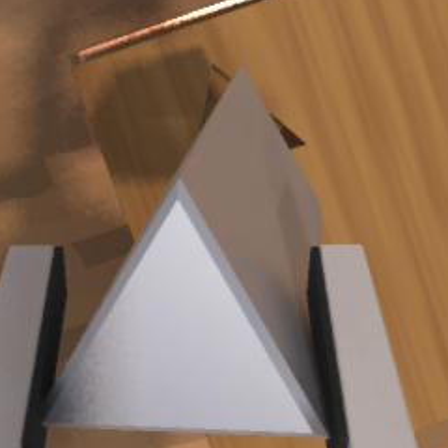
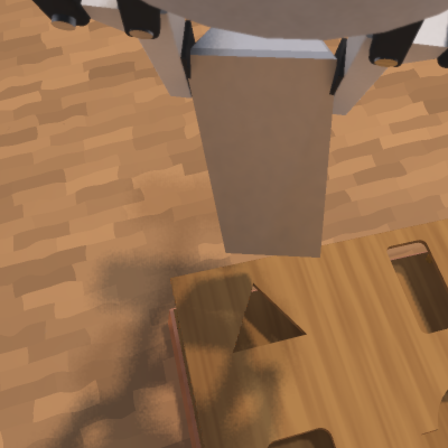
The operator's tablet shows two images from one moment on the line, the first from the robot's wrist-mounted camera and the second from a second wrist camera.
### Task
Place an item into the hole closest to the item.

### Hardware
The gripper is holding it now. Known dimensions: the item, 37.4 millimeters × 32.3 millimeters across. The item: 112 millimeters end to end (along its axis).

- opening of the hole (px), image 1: (236, 131)
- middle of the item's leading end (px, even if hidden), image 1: (240, 155)
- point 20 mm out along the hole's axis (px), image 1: (239, 141)
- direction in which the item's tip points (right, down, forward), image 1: [0.06, -0.16, 0.99]
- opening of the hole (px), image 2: (264, 322)
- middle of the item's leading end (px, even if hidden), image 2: (274, 232)
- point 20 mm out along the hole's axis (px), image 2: (268, 306)
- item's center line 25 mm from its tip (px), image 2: (272, 200)
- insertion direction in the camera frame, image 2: [-0.09, 0.58, 0.81]
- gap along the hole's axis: 80 mm
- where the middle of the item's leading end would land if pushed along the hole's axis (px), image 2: (260, 310)
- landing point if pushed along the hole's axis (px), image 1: (227, 110)
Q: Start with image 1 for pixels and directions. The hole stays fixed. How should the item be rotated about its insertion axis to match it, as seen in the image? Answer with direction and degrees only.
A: counterclockwise 20 degrees
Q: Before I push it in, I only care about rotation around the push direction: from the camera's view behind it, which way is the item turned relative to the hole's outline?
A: Clockwise
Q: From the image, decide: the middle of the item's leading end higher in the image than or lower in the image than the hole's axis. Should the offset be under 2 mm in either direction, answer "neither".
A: higher
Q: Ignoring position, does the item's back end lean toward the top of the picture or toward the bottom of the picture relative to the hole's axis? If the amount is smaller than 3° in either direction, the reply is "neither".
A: neither
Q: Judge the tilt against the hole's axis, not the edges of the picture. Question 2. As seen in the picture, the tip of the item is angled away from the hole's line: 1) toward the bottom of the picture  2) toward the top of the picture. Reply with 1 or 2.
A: 2
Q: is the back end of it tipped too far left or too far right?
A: left
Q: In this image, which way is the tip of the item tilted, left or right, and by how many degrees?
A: Right, 7 degrees
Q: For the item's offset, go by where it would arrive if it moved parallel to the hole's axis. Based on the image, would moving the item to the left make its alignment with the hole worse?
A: Yes
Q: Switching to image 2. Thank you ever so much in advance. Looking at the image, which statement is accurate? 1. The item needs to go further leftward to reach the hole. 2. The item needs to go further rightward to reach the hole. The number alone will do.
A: 2
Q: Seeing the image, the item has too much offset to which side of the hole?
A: The left
